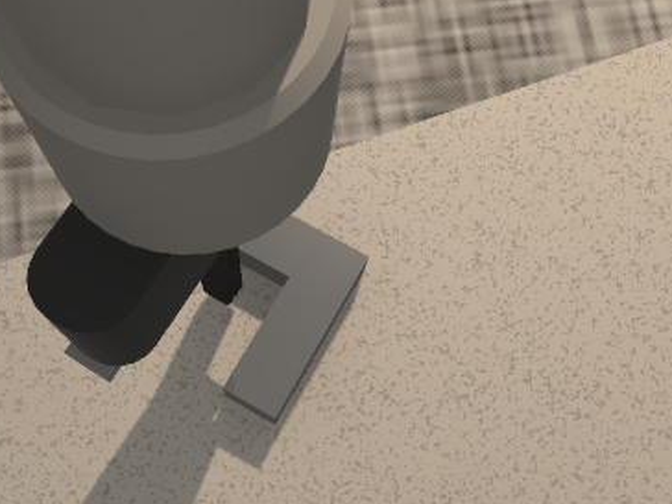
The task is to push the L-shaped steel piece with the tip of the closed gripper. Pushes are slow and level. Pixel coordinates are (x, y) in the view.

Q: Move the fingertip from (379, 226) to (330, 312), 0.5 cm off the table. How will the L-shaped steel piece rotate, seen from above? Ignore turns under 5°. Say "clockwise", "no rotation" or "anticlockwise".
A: clockwise
